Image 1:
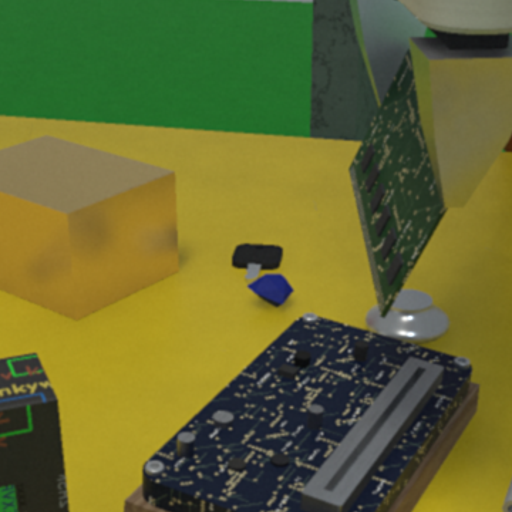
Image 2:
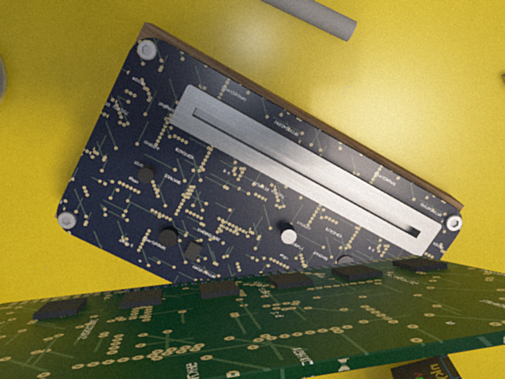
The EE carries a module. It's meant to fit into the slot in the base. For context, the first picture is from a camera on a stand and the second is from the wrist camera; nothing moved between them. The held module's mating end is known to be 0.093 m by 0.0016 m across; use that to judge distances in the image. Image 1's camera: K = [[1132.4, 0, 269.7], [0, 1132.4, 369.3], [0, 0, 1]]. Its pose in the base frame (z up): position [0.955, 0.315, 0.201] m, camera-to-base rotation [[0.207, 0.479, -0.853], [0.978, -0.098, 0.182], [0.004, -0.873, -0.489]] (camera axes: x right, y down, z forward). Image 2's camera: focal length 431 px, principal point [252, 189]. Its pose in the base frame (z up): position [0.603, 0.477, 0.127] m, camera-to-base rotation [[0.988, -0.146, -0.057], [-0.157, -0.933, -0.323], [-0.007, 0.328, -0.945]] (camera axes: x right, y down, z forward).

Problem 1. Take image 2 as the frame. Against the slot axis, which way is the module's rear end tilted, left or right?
right

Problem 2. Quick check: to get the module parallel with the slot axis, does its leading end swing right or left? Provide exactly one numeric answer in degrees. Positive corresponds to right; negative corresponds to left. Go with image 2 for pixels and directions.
13

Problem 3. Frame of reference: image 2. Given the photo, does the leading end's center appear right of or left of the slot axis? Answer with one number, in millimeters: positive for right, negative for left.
-30

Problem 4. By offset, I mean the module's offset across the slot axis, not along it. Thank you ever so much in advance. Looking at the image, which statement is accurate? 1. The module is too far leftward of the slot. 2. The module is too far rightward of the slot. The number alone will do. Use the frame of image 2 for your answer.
1

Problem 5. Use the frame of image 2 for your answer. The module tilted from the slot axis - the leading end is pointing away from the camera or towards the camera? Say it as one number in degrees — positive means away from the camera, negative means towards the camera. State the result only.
14

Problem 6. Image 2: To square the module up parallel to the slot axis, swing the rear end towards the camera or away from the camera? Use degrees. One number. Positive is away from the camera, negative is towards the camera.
14

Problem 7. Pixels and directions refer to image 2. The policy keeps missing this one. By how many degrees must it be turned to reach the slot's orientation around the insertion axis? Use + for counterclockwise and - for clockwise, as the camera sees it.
-32°

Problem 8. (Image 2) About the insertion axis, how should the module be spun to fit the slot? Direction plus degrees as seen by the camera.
CW 32°

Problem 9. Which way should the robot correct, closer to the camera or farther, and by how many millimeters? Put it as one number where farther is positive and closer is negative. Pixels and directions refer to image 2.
-1 mm

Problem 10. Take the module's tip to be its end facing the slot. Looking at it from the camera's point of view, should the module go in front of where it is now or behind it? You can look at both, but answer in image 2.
front

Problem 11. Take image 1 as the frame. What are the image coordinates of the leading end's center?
[365, 237]

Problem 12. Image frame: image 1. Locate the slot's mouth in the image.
[379, 423]

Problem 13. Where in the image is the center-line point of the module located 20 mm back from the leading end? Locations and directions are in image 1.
[388, 193]

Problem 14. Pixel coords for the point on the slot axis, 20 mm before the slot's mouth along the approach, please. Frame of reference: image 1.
[385, 377]

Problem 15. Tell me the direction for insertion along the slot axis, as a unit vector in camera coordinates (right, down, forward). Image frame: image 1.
[-0.07, 0.85, 0.51]

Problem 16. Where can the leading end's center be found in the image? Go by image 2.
[227, 280]

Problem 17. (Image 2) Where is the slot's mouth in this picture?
[311, 176]

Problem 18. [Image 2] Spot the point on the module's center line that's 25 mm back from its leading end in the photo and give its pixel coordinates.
[246, 306]

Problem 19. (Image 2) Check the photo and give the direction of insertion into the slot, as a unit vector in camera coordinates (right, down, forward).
[-0.03, -0.27, 0.96]

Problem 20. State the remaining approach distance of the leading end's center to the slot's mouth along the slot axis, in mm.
62 mm

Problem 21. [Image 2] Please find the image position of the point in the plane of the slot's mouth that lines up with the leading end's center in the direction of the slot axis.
[232, 200]

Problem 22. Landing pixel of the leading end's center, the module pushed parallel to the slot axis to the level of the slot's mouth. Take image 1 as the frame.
[347, 382]
